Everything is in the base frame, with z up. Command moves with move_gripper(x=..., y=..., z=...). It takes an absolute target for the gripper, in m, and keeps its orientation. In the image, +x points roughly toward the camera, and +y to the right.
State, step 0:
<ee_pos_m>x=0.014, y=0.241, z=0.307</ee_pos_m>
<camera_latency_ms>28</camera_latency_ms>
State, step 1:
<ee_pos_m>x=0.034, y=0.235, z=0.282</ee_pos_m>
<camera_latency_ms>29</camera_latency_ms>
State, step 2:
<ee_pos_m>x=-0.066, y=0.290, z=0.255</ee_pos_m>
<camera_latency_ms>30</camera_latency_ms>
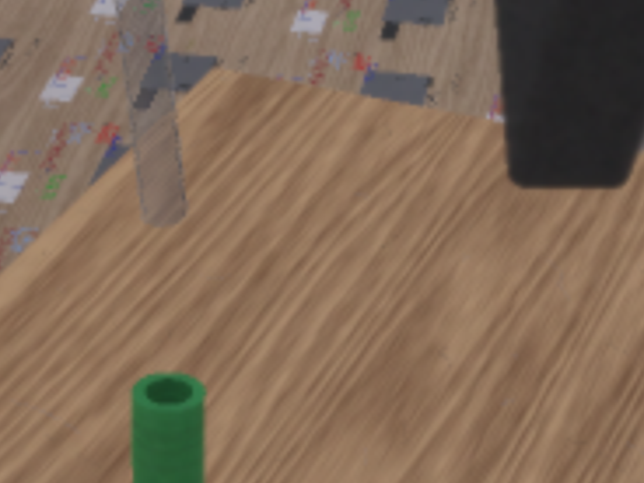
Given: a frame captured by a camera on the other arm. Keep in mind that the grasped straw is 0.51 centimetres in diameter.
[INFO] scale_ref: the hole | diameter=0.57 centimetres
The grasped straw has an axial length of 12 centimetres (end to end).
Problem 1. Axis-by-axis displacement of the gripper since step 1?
x=-0.100, y=0.055, z=-0.027

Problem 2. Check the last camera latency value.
30 ms

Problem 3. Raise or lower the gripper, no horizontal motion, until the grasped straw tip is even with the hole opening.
move_gripper(x=-0.066, y=0.290, z=0.230)

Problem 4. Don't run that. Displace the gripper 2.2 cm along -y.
move_gripper(x=-0.066, y=0.268, z=0.255)
